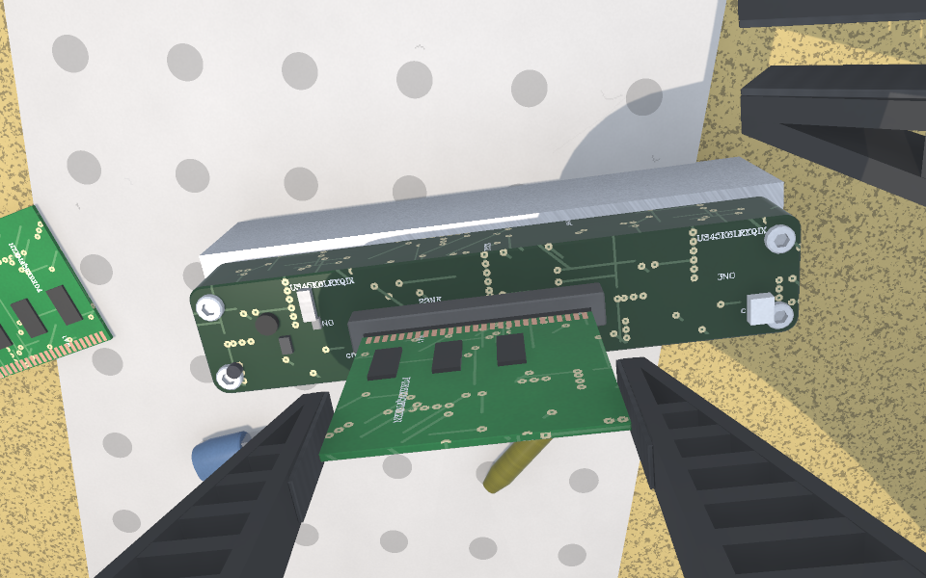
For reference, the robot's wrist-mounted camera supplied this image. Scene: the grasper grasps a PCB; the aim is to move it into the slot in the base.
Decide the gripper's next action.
It's lined up and straight, so guide it straight in.
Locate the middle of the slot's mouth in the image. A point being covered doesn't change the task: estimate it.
[476, 324]
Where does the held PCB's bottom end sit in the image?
[476, 327]
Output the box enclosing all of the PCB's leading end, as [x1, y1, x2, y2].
[365, 311, 588, 343]
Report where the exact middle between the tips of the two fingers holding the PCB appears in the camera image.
[472, 393]
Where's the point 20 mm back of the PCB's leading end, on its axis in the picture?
[475, 365]
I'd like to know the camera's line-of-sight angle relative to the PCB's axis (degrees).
24
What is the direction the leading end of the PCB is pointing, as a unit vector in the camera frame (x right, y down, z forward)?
[0.03, -0.36, 0.93]
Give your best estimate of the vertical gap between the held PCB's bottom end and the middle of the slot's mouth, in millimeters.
2.1
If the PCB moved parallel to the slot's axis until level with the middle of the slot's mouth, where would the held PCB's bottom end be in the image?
[476, 323]
